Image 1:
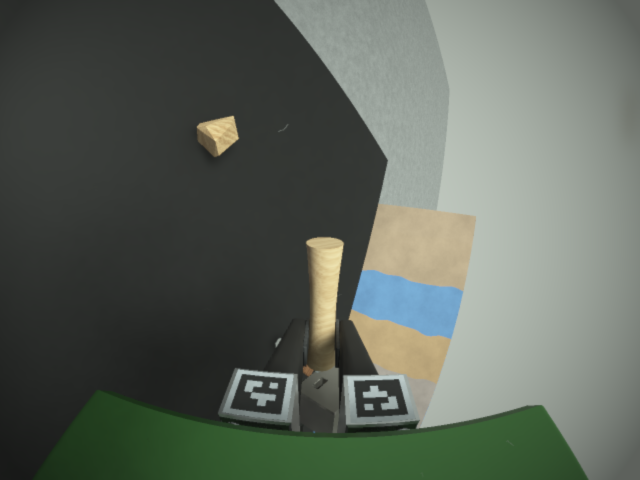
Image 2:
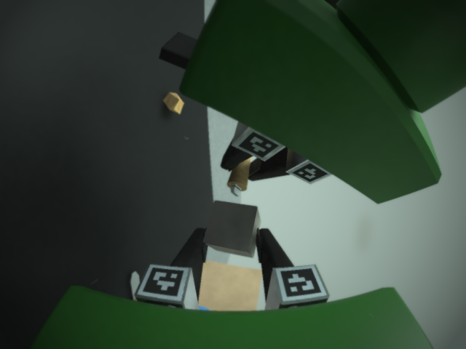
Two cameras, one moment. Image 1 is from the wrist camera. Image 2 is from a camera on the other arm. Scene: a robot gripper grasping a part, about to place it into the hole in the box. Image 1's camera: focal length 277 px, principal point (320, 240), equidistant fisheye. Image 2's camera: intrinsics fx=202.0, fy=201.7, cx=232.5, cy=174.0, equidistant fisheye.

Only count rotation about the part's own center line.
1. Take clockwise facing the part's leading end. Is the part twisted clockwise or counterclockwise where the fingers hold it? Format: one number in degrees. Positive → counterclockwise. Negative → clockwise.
-30
